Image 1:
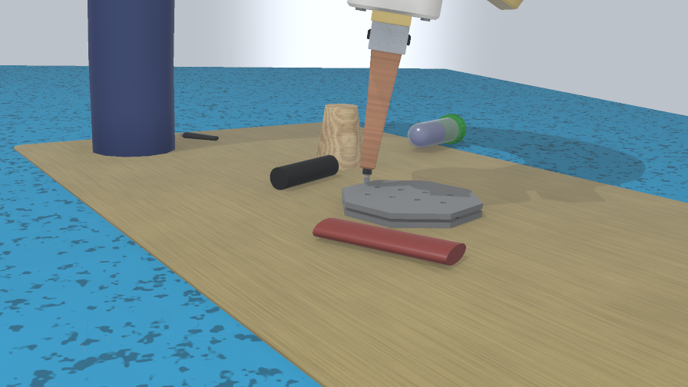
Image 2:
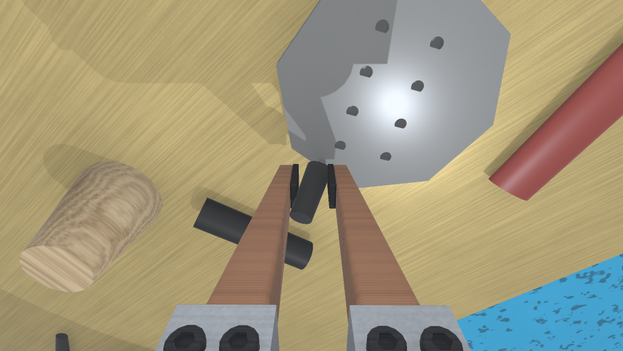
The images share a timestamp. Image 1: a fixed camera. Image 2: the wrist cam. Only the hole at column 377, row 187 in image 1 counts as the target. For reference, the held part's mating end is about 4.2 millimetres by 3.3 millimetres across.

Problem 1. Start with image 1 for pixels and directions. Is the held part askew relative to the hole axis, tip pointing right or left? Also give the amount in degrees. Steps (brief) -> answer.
Tip at (366, 182)
10 mm back along its center line: (367, 167)
If it were straight, that would be at (366, 167)
The difference has a component of 0.8 px right
At about 1.52 px/mm, that's 0.8 / 1.52 = 0.5 mm
Its rear end leans asin(0.5 / 10) = 3° that way, so its tip points left
Answer: left, 3°

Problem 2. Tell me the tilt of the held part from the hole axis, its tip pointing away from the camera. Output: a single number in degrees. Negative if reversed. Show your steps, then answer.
If it were straight, the held part would be seen about 77° from end-on
It's seen about 88° from end-on
Its rear end leans 88 - 77 = 11° away from the camera, so its tip points toward the camera
Answer: -11

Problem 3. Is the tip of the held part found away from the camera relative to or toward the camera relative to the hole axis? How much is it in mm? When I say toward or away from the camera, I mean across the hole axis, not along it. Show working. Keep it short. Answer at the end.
Image 1: tip at (366, 182), hole at (377, 187)
Image 2: tip at (321, 162), hole at (340, 145)
Let g be the gap along the axis, d the offset away from image 1's camera, and s the offset to the right in image 1
s ≈ -7.2 mm
In image 1 it looks 2.9 mm out along the axis: 0.97 g + 0.23 d = 2.9
In image 2 it looks -9.0 mm across the axis (right is positive): -0.99 d + 0.15 s = -9.0
Solving: g = 1.1 mm, d = 8.0 mm
Answer: away, 8.0 mm
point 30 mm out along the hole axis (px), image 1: (378, 141)
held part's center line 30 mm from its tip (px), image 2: (306, 201)
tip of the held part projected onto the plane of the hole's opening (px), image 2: (321, 161)
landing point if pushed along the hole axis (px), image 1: (366, 183)

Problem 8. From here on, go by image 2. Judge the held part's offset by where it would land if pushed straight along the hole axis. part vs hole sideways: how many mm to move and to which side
8.6 mm, right

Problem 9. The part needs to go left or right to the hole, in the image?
Right

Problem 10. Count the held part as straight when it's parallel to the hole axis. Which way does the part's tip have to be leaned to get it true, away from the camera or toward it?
Toward
